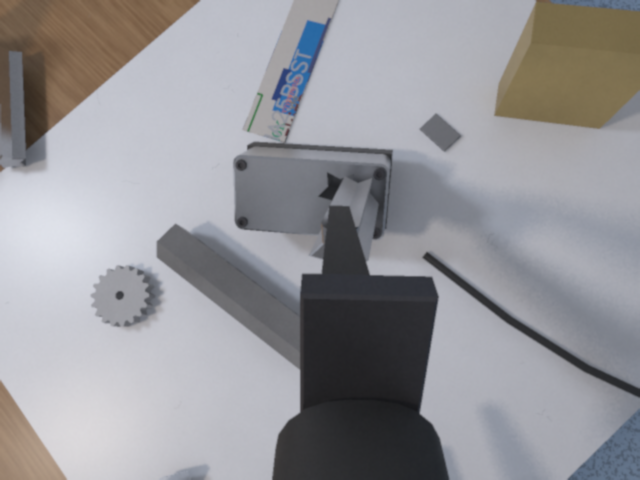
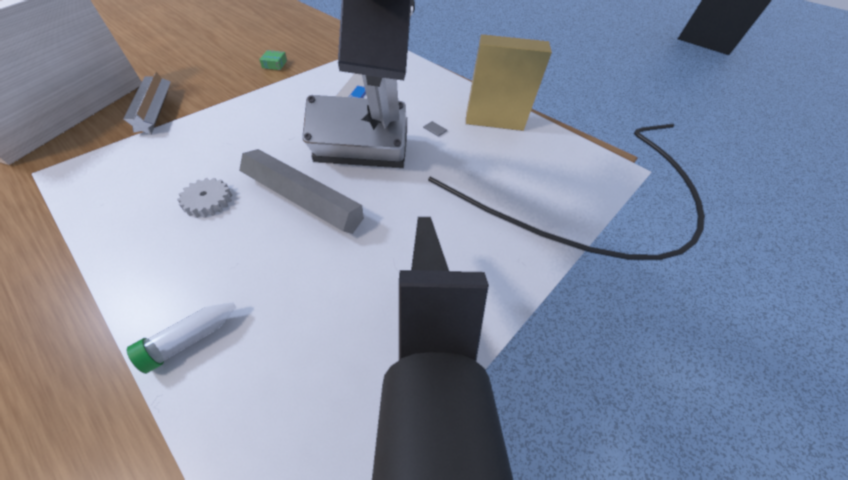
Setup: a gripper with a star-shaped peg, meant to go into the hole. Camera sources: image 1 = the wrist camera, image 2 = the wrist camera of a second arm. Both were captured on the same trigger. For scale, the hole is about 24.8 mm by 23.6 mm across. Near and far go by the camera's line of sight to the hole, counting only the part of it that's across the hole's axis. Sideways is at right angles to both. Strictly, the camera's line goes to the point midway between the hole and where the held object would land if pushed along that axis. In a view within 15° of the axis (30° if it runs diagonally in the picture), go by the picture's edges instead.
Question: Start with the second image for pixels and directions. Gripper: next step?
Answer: Shift the star-shaped peg 10.1 mm to the left and 2.9 mm away from the viewer. Then push it straight in.
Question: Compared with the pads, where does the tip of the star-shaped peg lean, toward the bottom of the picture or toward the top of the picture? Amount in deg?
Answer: down, 9 degrees
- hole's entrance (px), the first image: (339, 191)
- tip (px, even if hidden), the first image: (357, 195)
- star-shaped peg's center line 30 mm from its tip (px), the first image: (352, 210)
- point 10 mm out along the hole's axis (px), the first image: (337, 195)
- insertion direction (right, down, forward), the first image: [0.15, -0.33, 0.93]
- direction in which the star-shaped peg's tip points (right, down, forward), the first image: [0.15, -0.33, 0.93]
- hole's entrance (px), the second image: (374, 116)
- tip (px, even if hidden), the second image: (386, 115)
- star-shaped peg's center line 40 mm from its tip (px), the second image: (382, 89)
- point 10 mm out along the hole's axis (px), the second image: (373, 110)
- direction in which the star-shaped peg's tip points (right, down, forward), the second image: [-0.01, 0.09, 1.00]
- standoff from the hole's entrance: 4.2 mm
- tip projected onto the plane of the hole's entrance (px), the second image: (386, 117)
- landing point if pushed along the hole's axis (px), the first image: (358, 193)
